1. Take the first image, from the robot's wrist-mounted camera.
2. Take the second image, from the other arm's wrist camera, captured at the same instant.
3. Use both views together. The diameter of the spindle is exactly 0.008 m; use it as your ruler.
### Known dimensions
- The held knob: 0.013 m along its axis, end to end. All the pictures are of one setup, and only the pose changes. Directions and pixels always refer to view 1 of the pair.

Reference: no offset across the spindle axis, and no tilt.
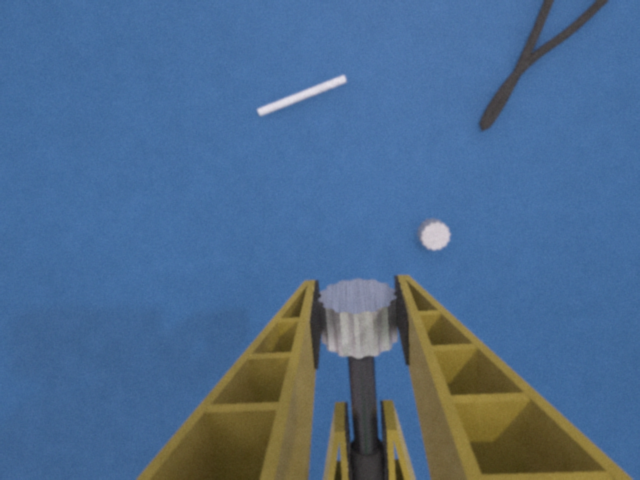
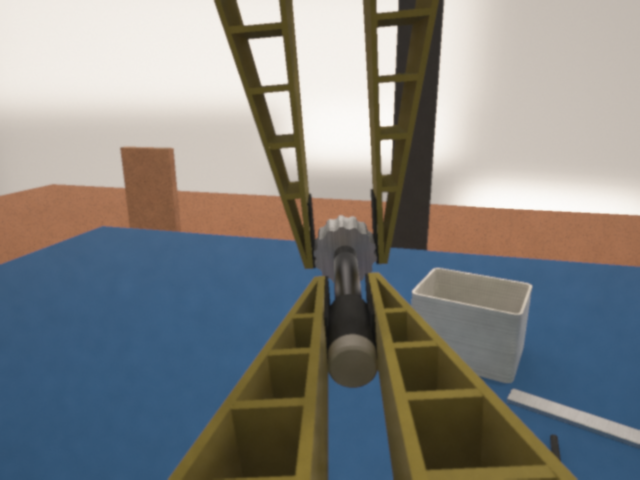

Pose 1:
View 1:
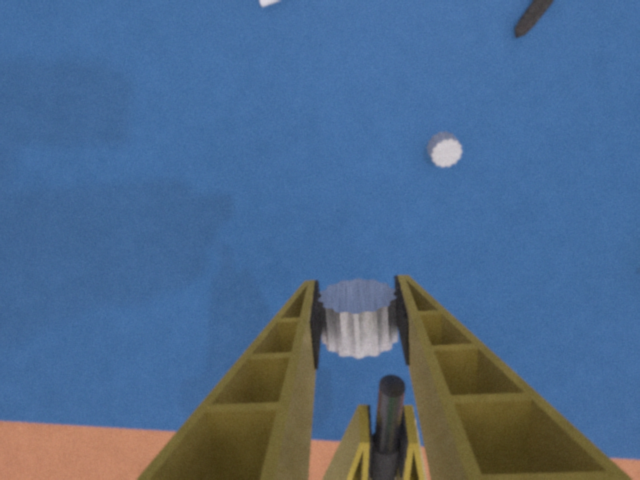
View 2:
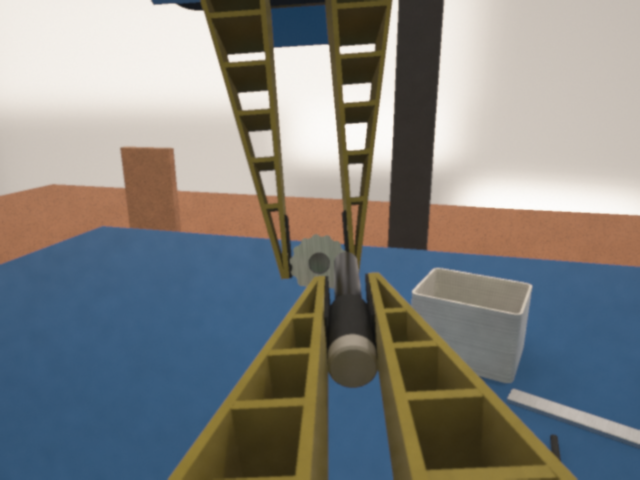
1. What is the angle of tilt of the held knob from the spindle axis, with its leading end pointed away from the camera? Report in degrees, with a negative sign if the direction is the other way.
-19
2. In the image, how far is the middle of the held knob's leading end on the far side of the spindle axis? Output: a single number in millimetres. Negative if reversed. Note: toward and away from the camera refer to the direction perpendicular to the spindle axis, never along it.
4.7
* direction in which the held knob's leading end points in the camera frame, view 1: [0.08, 0.94, 0.33]
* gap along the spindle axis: 15.7 mm

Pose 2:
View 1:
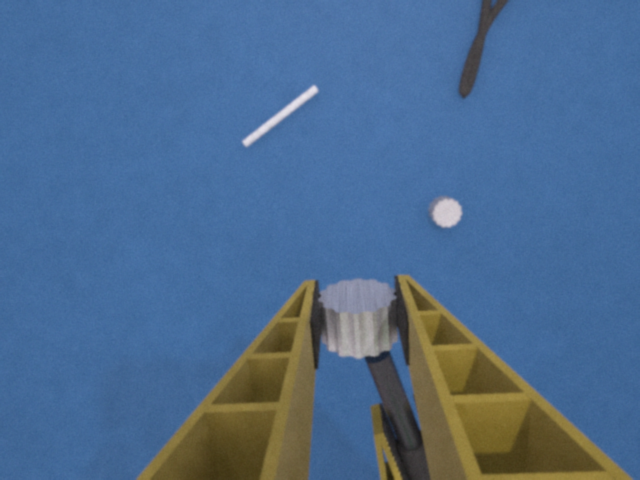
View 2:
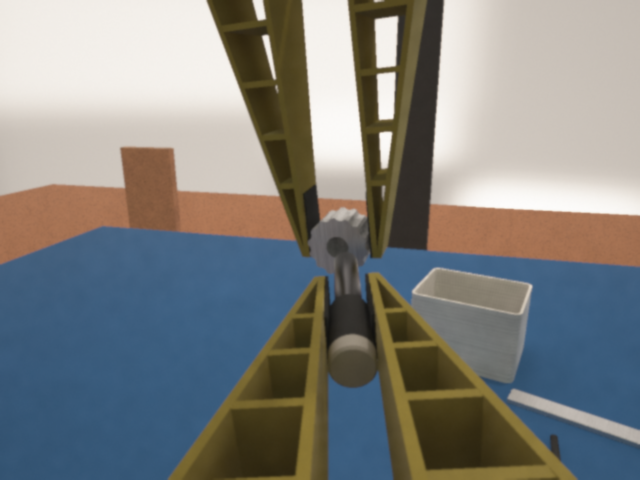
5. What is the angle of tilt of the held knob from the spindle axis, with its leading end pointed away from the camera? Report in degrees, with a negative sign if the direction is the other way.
2
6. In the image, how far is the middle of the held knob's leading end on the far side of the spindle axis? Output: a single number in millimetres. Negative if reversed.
-1.9
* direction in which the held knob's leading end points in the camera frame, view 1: [0.08, 0.94, 0.33]
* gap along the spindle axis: 9.1 mm
